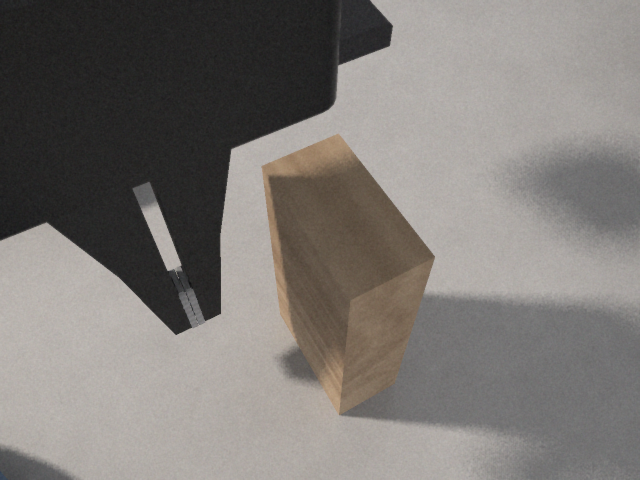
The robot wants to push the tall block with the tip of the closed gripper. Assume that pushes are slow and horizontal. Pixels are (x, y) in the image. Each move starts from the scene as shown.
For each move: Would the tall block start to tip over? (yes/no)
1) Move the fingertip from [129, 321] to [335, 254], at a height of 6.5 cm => yes
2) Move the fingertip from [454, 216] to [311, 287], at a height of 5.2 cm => yes
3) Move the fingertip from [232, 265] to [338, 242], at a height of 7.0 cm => yes
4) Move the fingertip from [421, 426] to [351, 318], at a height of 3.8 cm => no
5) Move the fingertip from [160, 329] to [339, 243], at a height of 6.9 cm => yes
